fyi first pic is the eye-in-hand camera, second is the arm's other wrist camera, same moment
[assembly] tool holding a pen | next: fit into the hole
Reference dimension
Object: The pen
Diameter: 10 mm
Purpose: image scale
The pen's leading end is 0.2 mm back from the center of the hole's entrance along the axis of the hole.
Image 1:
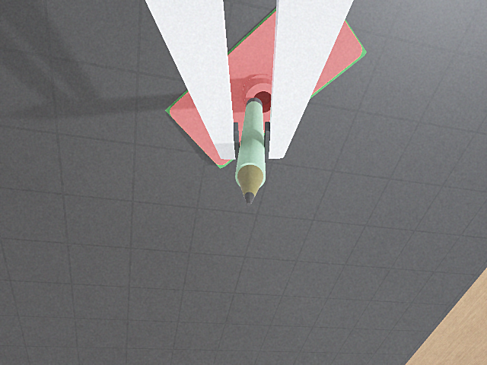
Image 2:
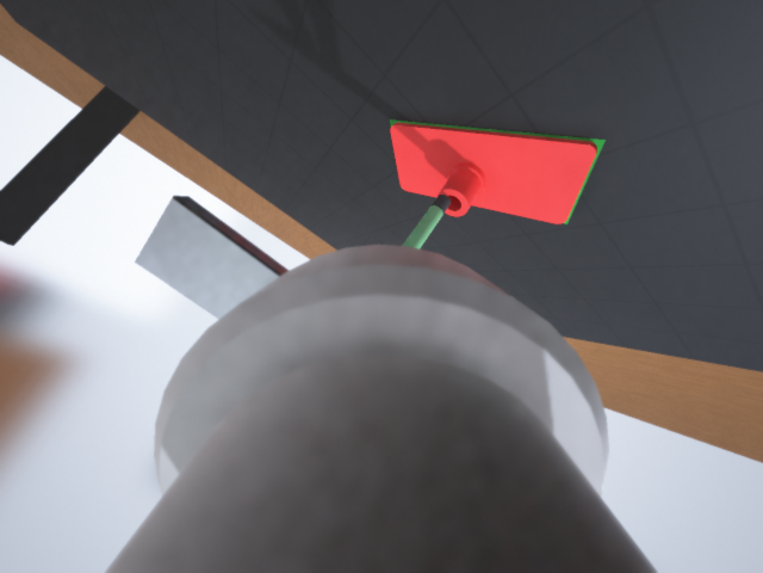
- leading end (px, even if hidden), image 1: x=254, y=105
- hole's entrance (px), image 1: x=263, y=102
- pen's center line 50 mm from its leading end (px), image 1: x=253, y=127
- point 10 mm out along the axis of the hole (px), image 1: x=263, y=105
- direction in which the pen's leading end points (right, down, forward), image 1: [0.04, -0.42, 0.90]
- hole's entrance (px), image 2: x=452, y=203
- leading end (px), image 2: x=444, y=199
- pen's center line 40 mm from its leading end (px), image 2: x=416, y=239
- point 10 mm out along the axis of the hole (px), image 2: x=445, y=213
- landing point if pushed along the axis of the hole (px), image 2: x=444, y=199
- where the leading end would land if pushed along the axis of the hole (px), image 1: x=254, y=105
